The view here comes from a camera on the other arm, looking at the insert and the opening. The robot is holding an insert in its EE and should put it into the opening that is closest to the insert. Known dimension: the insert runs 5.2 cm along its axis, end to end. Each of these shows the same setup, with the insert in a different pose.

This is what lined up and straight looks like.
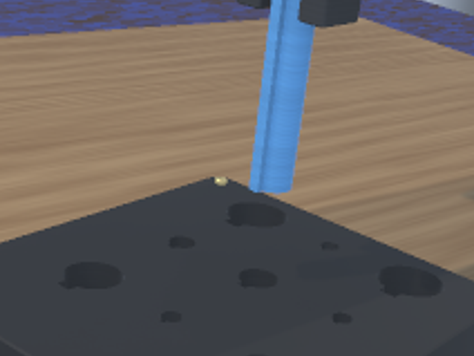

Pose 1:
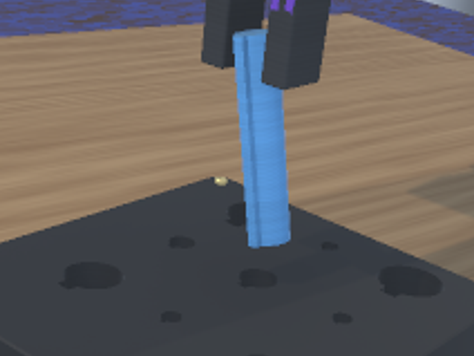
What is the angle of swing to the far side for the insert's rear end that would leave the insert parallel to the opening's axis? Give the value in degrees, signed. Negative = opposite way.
-5

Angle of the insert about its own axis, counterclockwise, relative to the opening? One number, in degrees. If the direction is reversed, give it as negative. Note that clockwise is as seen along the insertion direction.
0

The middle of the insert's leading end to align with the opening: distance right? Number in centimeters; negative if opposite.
-0.2
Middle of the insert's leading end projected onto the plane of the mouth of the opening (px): [264, 277]

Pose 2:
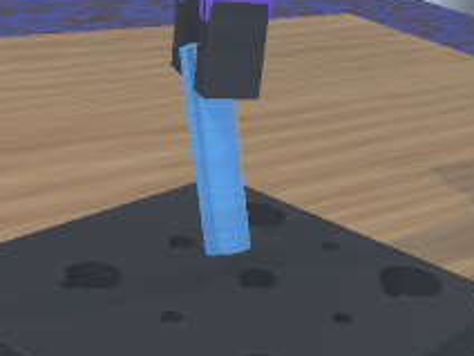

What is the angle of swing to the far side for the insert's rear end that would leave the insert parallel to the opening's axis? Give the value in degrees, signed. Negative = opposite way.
-8

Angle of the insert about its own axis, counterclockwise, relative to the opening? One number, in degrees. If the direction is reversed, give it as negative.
-10

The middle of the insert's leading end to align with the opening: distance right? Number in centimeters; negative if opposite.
+0.9
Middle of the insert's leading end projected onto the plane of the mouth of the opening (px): [227, 272]

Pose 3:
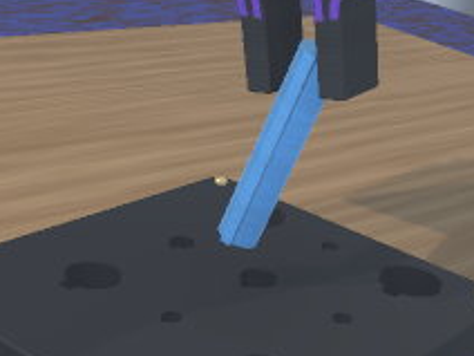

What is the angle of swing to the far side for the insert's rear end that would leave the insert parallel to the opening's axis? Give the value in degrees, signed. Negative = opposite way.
+3

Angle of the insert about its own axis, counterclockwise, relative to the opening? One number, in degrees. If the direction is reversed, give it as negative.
+11

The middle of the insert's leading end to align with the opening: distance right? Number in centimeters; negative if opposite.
+0.7
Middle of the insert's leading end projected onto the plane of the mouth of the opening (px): [232, 279]
